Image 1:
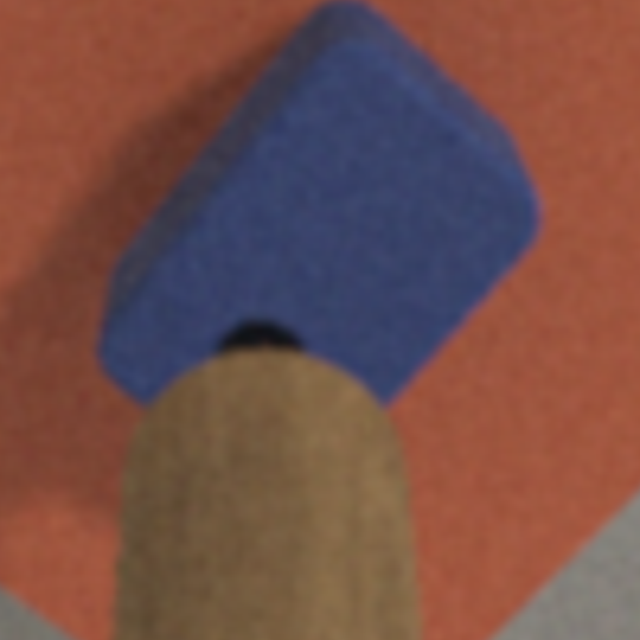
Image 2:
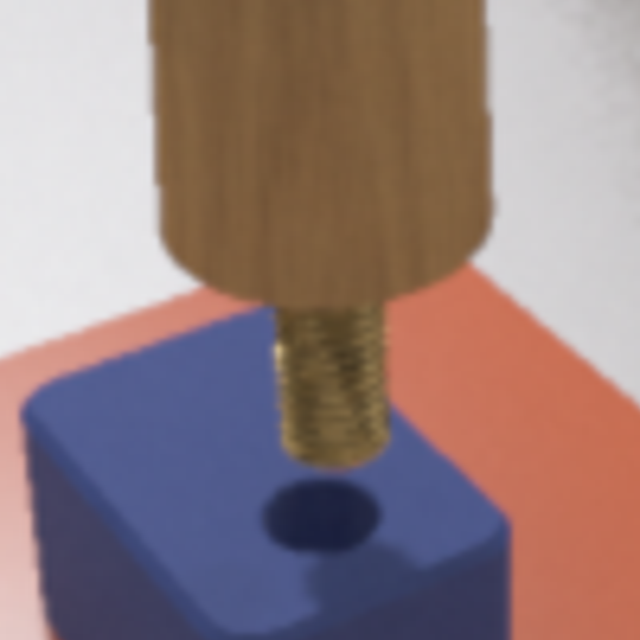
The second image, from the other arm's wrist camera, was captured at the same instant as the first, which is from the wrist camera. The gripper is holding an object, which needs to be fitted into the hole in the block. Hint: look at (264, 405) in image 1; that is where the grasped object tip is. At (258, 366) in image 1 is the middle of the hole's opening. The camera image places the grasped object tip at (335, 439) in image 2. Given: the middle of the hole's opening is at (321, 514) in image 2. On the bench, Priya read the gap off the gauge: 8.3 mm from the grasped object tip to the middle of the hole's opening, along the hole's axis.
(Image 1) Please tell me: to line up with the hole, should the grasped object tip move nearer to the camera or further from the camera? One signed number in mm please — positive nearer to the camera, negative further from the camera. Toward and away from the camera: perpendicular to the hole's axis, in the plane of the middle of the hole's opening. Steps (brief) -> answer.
Image 1: tip at (264, 405), hole at (258, 366)
Image 2: tip at (335, 439), hole at (321, 514)
Let g be the gap along the axis, d the offset away from image 1's camera, and s the offset to the right in image 1
s ≈ 0.6 mm
In image 1 it looks 4.1 mm out along the axis: 0.33 g + 0.94 d = 4.1
In image 2 it looks 6.5 mm out along the axis: 0.78 g - 0.23 d + 0.58 s = 6.5
Solving: g = 8.3 mm, d = 1.4 mm
Answer: 1.4
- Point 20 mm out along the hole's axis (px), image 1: (258, 432)
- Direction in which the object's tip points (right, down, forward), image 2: [0.00, 0.87, 0.48]
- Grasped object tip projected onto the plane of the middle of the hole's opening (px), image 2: (338, 513)
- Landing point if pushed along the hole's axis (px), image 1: (264, 379)
